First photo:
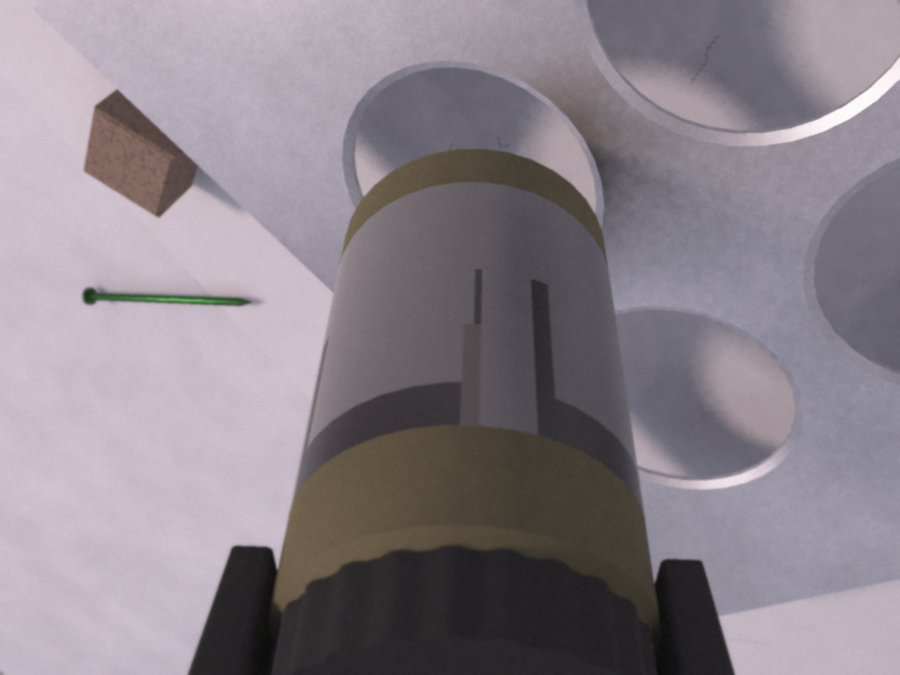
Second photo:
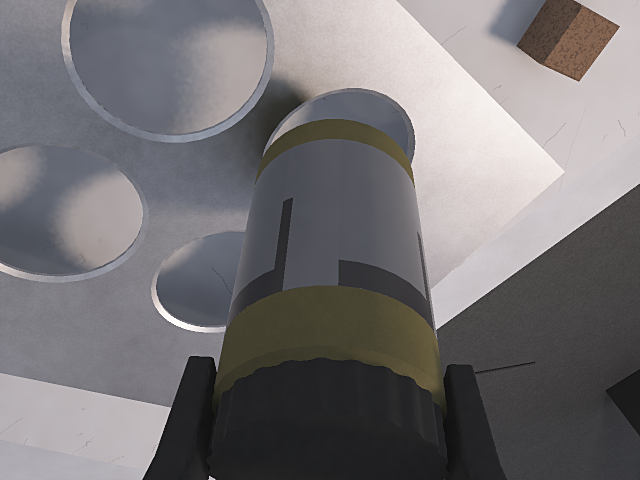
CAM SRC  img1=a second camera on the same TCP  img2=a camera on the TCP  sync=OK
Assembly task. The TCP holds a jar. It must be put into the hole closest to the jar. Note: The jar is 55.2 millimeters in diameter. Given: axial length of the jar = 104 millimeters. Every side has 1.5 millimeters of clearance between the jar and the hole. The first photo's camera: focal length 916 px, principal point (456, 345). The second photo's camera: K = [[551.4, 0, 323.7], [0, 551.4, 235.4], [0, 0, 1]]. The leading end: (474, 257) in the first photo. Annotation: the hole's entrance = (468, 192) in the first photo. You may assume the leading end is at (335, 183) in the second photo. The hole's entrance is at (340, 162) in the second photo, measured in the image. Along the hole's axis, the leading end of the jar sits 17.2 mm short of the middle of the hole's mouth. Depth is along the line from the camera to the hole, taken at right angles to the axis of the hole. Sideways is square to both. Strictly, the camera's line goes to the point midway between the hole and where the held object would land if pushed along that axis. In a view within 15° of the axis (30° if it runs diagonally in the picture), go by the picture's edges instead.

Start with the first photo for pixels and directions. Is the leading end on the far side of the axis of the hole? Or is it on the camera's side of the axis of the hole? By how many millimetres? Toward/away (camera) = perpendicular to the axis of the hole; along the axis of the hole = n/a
far side, 1 mm
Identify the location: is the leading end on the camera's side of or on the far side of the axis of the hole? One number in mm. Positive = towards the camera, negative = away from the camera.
-1
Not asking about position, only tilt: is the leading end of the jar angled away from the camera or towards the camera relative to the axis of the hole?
away
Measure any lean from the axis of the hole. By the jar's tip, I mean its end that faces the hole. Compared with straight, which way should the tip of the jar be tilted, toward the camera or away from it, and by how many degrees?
Toward the camera, 8.1°
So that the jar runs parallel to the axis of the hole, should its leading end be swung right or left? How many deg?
right, 16.3°
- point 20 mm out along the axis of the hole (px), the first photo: (436, 242)
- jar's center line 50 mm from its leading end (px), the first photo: (469, 432)
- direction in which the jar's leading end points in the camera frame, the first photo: [0.03, -0.68, 0.73]
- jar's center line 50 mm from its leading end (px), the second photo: (332, 289)
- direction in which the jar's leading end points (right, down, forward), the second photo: [0.03, -0.68, 0.73]
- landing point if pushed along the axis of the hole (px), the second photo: (321, 157)
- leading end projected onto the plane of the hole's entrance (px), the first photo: (499, 213)
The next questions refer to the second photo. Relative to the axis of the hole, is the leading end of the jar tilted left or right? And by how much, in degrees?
right, 16.8°
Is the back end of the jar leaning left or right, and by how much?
Left, 16.8°
